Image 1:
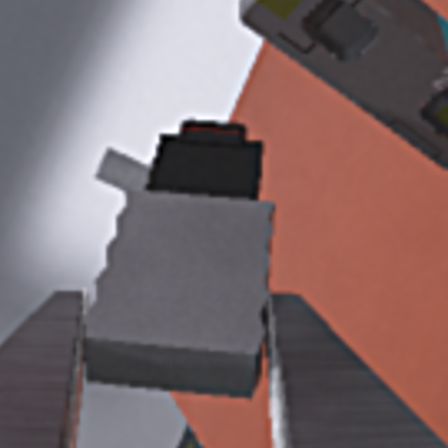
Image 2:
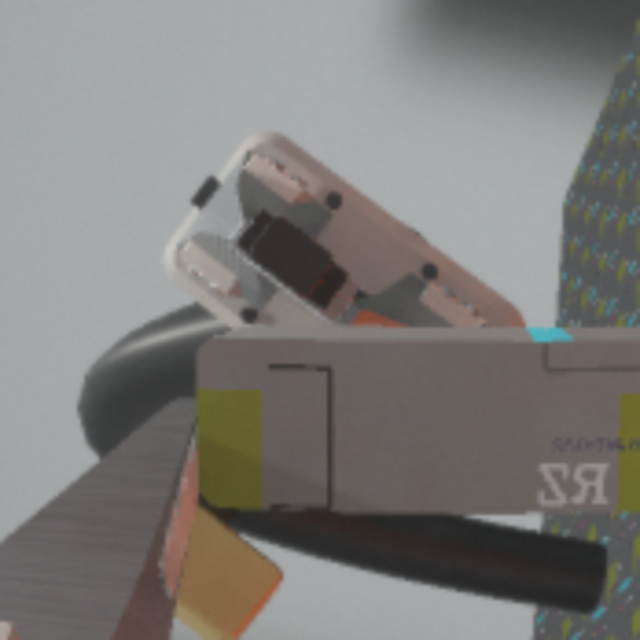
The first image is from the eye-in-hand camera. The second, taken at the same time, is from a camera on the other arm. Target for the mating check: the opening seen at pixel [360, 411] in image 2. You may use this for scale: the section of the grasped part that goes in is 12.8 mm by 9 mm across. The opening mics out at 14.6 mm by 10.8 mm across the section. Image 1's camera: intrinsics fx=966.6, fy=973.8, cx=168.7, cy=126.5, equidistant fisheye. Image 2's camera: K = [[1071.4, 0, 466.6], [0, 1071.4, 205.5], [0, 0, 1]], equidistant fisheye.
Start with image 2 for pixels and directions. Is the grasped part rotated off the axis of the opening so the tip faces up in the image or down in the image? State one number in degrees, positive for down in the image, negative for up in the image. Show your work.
Tip at (291, 255)
50 mm back along its center line: (298, 275)
If it were straight, that would be at (327, 252)
The difference has a component of 23.2 px down in the image
At about 4.63 px/mm, that's 23.2 / 4.63 = 5.0 mm
Its tail end leans asin(5.0 / 50) = 6° that way, so its tip points up in the image
Answer: -6
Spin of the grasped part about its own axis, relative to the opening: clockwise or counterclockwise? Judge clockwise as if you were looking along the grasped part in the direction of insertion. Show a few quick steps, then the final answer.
Across its tip, its midline runs from (275, 275) to (306, 235)
Matched to the opening, that would run from (290, 280) to (291, 230)
So it's rolled about 36° counterclockwise
Answer: Counterclockwise
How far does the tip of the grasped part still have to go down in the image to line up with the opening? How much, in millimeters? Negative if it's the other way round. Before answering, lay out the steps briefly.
Tip at (291, 255), opening at (360, 411)
Gap along the axis ≈ 28.0 mm
Pushed straight in, it lands at (260, 258)
Its miss has a component of 152.6 px up in the image
Scale that way ≈ 6.95 px/mm
Offset = 152.6 / 6.95 = 22.0 mm
Answer: 22.0
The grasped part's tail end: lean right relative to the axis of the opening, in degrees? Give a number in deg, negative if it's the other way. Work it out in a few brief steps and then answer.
Tip at (291, 255)
50 mm back along its center line: (298, 275)
If it were straight, that would be at (327, 252)
The difference has a component of 28.4 px left
At about 4.58 px/mm, that's 28.4 / 4.58 = 6.2 mm
Its tail end leans asin(6.2 / 50) = 7° that way, so its tip points right
Answer: -7
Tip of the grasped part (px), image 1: (213, 141)
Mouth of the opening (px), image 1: (340, 29)
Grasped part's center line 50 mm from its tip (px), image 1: (181, 306)
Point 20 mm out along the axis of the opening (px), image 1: (345, 84)
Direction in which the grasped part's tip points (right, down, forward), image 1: [0.13, -0.46, 0.88]
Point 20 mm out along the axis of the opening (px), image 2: (371, 392)
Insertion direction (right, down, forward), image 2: [0.01, -0.03, -1.00]
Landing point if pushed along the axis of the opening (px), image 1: (220, 60)
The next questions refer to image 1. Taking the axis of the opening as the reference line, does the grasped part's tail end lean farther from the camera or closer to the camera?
Closer
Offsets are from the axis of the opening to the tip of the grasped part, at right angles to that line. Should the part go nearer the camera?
Yes
